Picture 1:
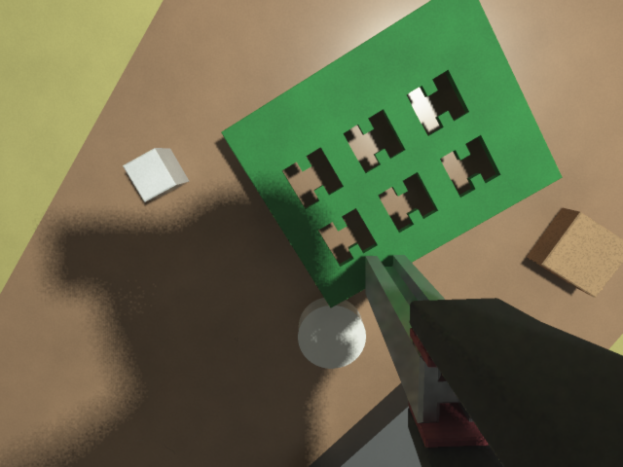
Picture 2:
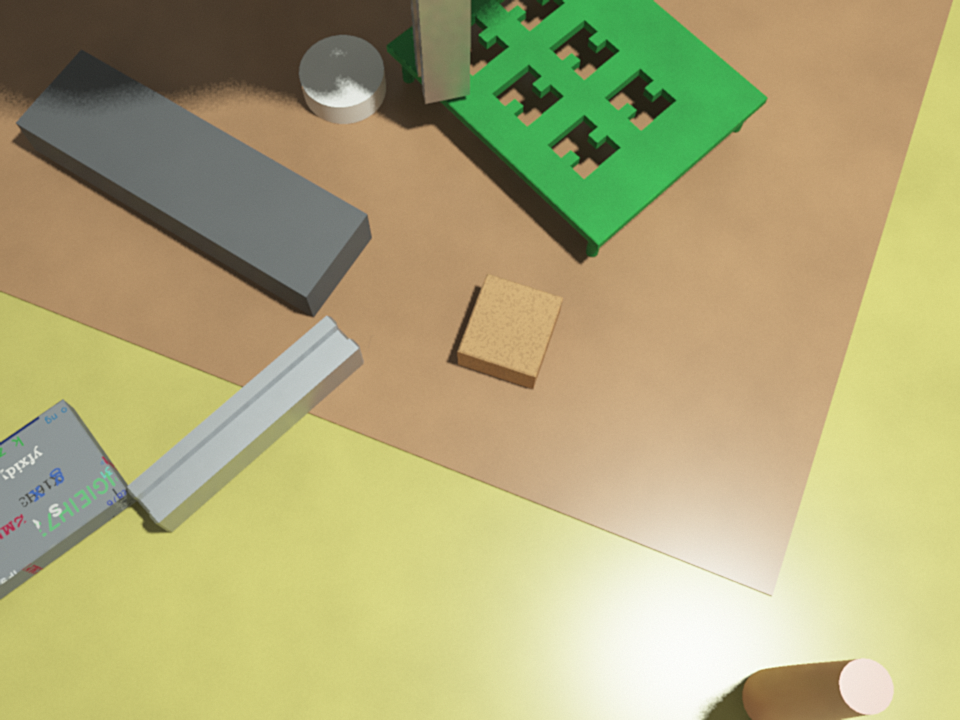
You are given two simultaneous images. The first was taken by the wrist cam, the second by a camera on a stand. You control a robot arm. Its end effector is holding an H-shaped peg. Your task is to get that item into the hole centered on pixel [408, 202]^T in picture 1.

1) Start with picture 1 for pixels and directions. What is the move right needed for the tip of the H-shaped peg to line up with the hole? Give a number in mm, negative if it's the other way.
+10.2
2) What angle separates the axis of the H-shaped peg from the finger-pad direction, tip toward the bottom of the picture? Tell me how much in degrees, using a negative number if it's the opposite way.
0
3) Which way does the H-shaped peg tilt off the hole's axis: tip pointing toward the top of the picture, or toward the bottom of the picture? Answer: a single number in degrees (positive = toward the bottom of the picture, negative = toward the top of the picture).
0
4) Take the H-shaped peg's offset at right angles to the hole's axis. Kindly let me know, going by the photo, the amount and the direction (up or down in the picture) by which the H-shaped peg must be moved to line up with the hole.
Up, 31.8 mm
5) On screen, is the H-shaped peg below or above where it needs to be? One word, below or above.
below
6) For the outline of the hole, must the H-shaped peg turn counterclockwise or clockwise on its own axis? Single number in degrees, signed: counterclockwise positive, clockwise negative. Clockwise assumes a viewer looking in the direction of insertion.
+29
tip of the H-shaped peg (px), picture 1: (384, 273)
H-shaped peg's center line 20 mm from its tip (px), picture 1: (393, 288)
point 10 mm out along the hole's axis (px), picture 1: (413, 205)
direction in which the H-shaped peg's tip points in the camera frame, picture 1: [-0.01, -0.20, 0.98]
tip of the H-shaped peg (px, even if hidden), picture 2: (442, 81)
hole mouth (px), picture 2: (528, 95)
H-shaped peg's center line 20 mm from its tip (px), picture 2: (441, 50)
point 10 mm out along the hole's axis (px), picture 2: (529, 80)
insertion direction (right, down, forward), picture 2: [-0.01, 0.33, 0.94]
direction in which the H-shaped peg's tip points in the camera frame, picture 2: [-0.01, 0.33, 0.94]
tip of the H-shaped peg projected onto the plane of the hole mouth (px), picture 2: (443, 87)
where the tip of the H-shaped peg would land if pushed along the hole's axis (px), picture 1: (383, 271)
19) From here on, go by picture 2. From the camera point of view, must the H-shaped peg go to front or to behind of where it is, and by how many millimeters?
To front, 2.6 mm
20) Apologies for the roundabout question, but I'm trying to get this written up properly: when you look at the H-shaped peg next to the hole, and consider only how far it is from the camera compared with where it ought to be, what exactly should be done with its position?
Move it closer to the camera
